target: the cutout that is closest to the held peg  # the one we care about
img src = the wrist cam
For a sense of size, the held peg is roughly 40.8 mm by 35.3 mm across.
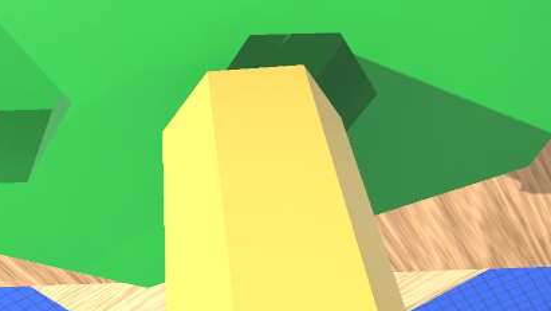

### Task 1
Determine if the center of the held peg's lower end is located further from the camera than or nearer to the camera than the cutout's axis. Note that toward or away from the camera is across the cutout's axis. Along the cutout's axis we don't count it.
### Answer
Nearer
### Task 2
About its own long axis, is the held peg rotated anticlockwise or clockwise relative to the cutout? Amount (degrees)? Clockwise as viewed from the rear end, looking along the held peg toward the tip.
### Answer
Clockwise, 1°
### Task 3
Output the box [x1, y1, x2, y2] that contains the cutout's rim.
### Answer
[211, 32, 373, 153]
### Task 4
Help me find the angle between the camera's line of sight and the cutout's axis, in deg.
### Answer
40°
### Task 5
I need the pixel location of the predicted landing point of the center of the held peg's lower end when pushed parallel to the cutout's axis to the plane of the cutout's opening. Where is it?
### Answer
(250, 97)
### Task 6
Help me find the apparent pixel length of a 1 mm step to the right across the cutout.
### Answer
4.2
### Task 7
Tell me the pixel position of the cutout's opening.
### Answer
(292, 96)
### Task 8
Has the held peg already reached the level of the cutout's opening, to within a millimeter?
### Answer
No
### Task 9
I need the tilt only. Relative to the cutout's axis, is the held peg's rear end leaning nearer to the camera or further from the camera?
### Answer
Further
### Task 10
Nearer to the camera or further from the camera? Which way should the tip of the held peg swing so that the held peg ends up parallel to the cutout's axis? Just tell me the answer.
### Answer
Further
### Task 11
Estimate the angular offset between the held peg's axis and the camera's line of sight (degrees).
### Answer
50°
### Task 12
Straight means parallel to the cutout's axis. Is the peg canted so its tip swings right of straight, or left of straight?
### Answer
Left
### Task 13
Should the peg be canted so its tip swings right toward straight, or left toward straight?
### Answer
Right
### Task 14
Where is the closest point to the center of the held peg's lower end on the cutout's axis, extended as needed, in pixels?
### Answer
(297, 119)
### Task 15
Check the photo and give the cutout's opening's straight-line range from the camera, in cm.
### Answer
14.9 cm
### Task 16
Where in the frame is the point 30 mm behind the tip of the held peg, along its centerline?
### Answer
(275, 246)
